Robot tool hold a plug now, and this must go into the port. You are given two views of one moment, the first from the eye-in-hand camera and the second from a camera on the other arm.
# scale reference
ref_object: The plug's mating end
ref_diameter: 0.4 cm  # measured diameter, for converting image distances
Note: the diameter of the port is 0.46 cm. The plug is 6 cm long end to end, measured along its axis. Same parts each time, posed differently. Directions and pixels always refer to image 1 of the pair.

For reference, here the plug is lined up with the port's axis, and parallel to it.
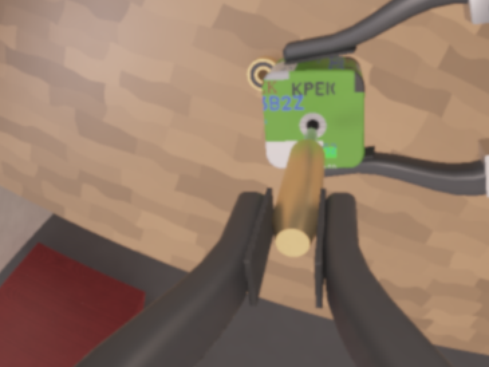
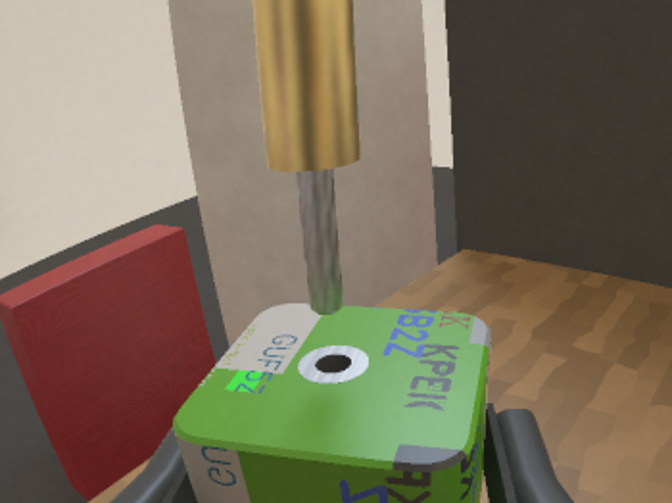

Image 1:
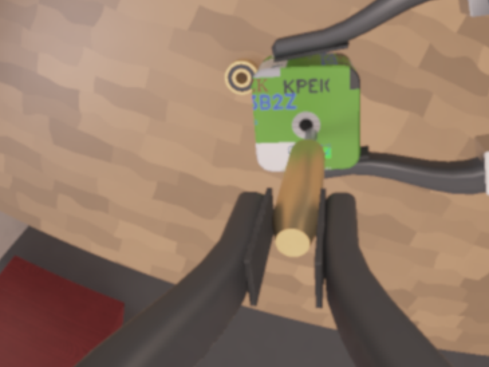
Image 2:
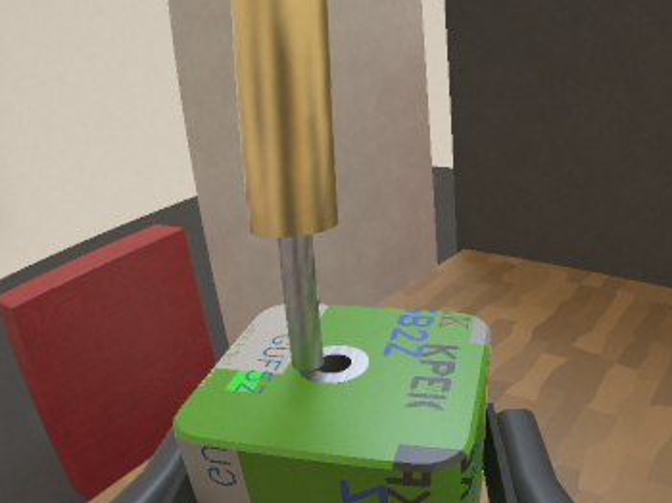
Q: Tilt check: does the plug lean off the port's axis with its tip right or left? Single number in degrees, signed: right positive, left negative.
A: +4

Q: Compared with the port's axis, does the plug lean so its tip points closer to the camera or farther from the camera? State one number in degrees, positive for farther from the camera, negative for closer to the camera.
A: -1

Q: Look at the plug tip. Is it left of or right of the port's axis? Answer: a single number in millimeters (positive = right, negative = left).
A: +1.7

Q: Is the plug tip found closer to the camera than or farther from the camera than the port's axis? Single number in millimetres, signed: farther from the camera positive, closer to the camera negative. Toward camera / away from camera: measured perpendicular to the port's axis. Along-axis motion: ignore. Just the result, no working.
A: +2.7

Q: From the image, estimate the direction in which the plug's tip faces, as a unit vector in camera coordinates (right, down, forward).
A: [0.01, -0.39, 0.92]

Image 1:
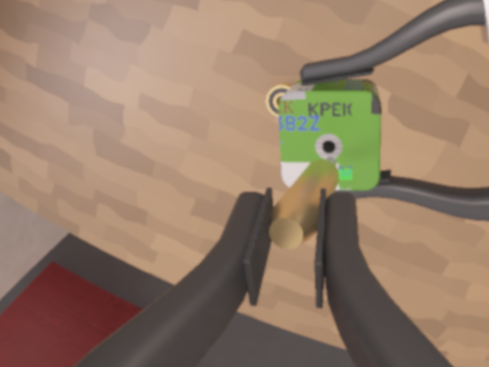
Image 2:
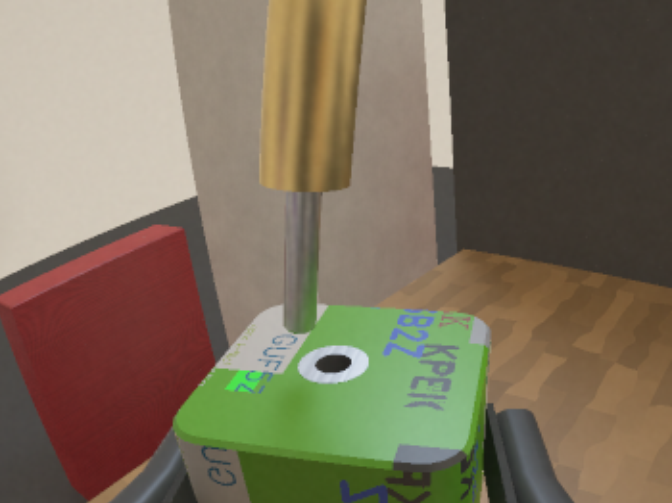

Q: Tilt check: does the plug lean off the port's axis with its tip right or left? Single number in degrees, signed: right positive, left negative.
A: +6

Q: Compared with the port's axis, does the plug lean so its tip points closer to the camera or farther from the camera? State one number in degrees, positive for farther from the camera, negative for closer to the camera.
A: +6

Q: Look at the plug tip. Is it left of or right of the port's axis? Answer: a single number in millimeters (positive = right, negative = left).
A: +1.8

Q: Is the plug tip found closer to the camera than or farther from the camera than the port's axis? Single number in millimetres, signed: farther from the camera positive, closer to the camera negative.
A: +3.2

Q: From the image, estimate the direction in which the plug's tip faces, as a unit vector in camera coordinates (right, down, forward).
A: [0.13, -0.20, 0.97]

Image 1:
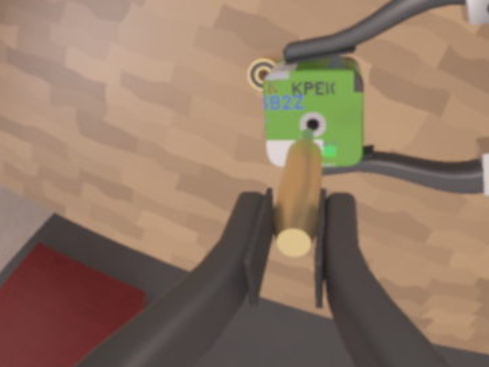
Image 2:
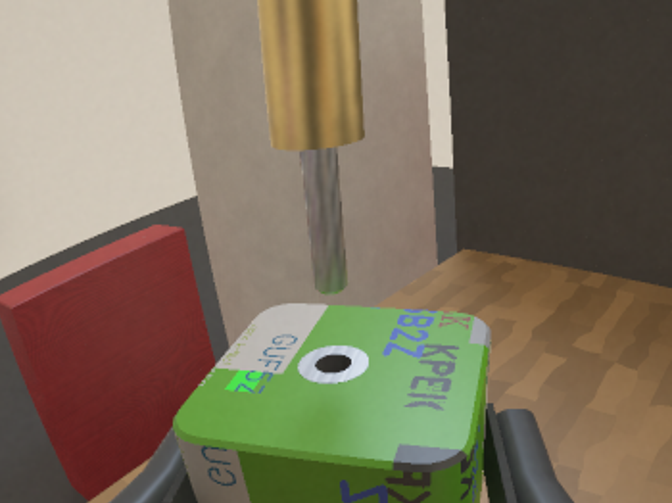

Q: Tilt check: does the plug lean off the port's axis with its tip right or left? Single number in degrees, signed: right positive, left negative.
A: -1

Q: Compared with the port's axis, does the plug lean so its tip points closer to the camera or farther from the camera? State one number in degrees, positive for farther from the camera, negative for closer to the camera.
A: 0

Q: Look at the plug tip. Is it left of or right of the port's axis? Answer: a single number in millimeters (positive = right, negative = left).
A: -1.1

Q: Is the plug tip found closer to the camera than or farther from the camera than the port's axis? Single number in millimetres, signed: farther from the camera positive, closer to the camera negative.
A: -0.2

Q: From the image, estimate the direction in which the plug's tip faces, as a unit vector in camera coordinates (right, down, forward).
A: [-0.01, -0.39, 0.92]

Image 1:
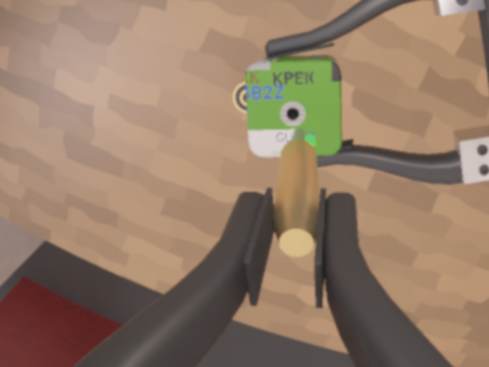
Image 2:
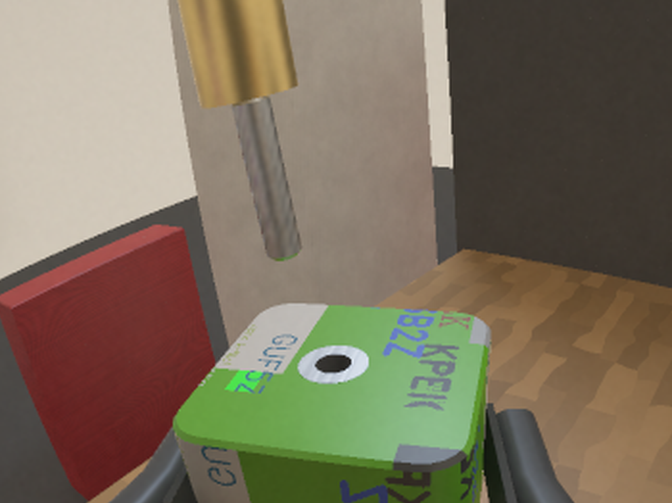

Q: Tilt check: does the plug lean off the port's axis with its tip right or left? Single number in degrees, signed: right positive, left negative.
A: -2

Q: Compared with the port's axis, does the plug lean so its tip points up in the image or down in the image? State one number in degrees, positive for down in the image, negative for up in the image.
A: -6

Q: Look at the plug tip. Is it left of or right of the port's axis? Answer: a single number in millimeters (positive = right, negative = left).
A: +3.1

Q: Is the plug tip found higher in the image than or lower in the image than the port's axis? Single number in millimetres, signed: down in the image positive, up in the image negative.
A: +3.1

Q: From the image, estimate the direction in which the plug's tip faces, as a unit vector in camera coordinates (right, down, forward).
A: [-0.07, -0.39, 0.92]
